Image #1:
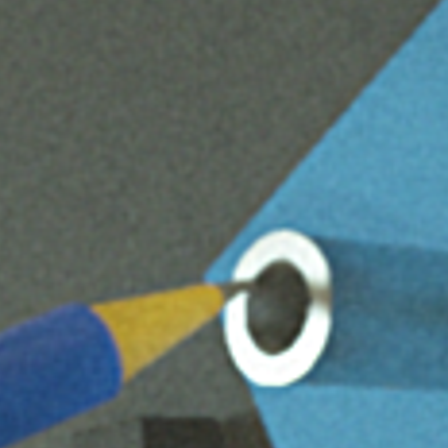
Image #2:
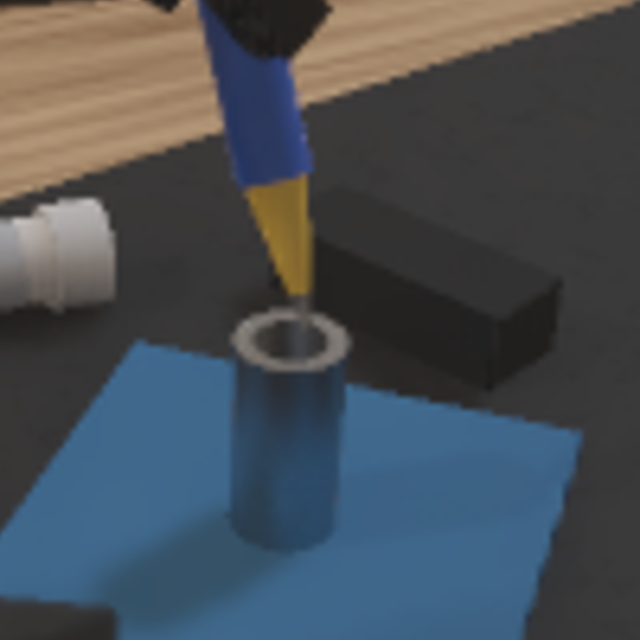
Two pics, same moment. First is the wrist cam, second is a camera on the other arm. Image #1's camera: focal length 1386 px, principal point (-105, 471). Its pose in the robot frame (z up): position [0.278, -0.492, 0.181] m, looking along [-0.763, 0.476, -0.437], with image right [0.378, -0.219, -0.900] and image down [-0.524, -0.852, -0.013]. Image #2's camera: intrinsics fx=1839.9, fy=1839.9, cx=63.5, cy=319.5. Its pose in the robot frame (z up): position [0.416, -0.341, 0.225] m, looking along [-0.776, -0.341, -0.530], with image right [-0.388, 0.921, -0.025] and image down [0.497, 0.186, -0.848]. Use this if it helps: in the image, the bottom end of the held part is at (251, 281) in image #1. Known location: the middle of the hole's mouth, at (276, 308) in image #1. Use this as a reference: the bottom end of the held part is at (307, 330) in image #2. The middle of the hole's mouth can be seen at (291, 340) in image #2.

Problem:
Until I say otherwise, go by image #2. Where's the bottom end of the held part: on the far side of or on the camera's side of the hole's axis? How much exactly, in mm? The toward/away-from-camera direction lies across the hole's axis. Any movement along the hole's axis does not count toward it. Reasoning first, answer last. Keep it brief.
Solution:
Image #2: leading end at (307, 330), hole at (291, 340)
Image #1: leading end at (251, 281), hole at (276, 308)
Let g be the gap along the axis, d the offset away from image #2's camera, and s the offset to the right in image #2
s ≈ 2.5 mm
In image #2 it looks 1.8 mm out along the axis: 0.84 g + 0.54 d = 1.8
In image #1 it looks -2.9 mm across the axis (down is positive): 0.83 d - 0.56 s = -2.9
Solving: g = 3.3 mm, d = -1.8 mm
Answer: camera's side, 1.8 mm
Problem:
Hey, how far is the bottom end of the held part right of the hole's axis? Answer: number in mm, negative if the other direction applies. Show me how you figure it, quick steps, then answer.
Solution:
Leading end at (307, 330), hole at (291, 340)
Gap along the axis ≈ 3.3 mm
Pushed straight in, it lands at (306, 347)
Its miss has a component of 16.2 px right
Scale that way ≈ 6.41 px/mm
Offset = 16.2 / 6.41 = 2.5 mm
Answer: 2.5
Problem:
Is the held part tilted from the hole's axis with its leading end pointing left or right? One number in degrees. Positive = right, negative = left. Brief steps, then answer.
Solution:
Leading end at (307, 330)
30 mm back along its center line: (267, 143)
If it were straight, that would be at (317, 157)
The difference has a component of 51.1 px left
At about 6.73 px/mm, that's 51.1 / 6.73 = 7.6 mm
Its back end leans asin(7.6 / 30) = 15° that way, so its leading end points right
Answer: 15
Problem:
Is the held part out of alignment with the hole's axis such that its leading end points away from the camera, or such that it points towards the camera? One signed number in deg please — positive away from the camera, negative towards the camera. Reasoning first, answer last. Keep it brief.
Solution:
If it were straight, the held part would be seen about 58° from end-on
It's seen about 76° from end-on
Its back end leans 76 - 58 = 18° away from the camera, so its leading end points towards the camera
Answer: -18
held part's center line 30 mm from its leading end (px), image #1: (51, 369)
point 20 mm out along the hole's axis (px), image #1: (138, 296)
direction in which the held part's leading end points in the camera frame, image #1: [0.84, -0.38, 0.39]
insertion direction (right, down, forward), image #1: [0.90, 0.01, 0.44]
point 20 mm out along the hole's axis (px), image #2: (296, 229)
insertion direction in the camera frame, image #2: [0.02, 0.85, 0.53]
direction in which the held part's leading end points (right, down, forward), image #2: [0.23, 0.95, 0.21]
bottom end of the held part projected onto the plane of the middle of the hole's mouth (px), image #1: (273, 283)
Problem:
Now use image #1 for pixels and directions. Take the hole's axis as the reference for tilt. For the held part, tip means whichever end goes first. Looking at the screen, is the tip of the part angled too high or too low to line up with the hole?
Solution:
Too high
